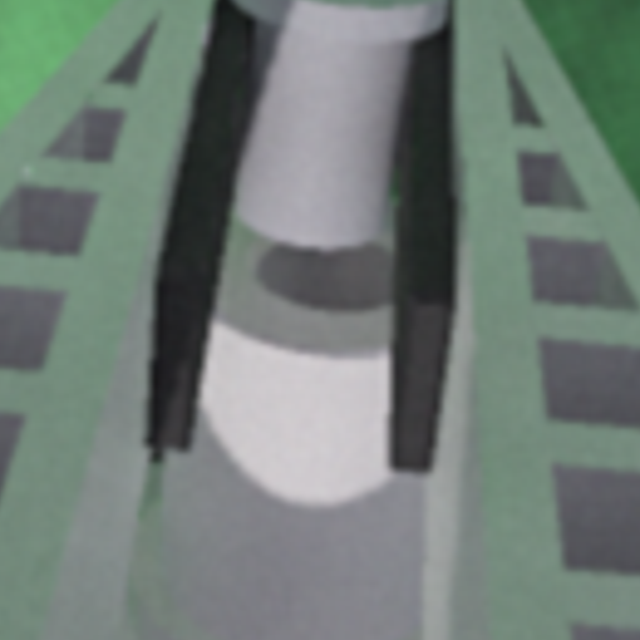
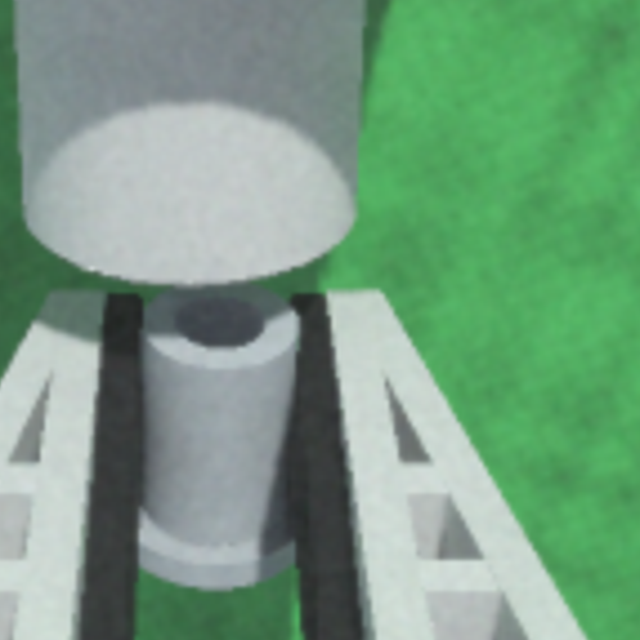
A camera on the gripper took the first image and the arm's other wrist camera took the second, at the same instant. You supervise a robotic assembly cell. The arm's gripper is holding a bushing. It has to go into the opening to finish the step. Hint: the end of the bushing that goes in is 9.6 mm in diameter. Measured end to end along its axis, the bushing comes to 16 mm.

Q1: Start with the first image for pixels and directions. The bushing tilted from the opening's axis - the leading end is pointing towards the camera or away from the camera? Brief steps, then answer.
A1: If it were straight, the bushing would be seen about 59° from end-on
It's seen about 65° from end-on
Its rear end leans 65 - 59 = 6° away from the camera, so its leading end points towards the camera
Answer: Towards

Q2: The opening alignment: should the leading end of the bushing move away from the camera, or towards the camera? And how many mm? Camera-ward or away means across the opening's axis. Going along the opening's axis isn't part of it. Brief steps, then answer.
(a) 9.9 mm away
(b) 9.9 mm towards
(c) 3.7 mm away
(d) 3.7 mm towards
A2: The first image: leading end at x=311, y=212, opening at x=334, y=264
The second image: leading end at x=220, y=322, opening at x=190, y=209
Let g be the gap along the axis, d the offset away from the first image's camera, and s the offset to the right in the first image
s ≈ -1.8 mm
In the first image it looks 3.1 mm out along the axis: 0.85 g + 0.53 d = 3.1
In the second image it looks 7.0 mm out along the axis: 0.89 g - 0.45 d = 7.0
Solving: g = 6.0 mm, d = -3.7 mm
Answer: c
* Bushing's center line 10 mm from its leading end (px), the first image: x=330, y=66
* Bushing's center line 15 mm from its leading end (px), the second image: x=213, y=507
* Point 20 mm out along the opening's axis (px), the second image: x=190, y=476
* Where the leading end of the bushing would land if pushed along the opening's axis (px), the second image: x=220, y=237
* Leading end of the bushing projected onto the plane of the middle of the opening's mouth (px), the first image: x=303, y=292
